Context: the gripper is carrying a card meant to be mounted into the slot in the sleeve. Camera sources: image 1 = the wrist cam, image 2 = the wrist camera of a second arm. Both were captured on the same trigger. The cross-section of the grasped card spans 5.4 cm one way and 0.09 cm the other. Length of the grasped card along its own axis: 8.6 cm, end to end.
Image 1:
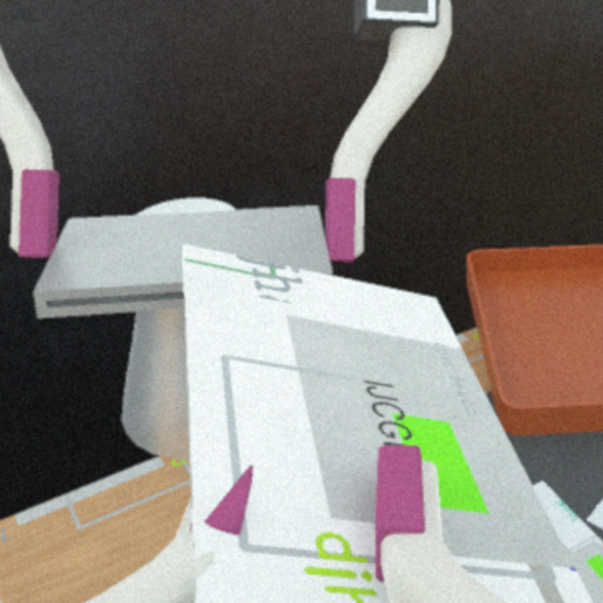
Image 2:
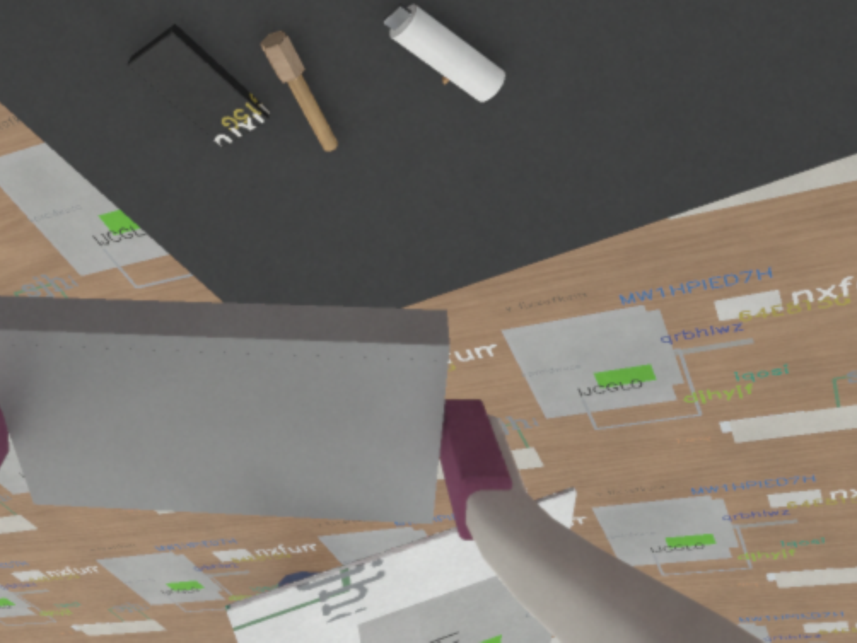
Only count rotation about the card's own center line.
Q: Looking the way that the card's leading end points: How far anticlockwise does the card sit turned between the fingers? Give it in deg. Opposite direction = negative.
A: -21.2
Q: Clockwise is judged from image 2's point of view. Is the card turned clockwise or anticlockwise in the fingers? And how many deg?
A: anticlockwise, 21.2°
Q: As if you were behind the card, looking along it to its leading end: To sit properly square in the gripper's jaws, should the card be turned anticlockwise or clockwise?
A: anticlockwise
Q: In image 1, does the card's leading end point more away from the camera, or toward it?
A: away
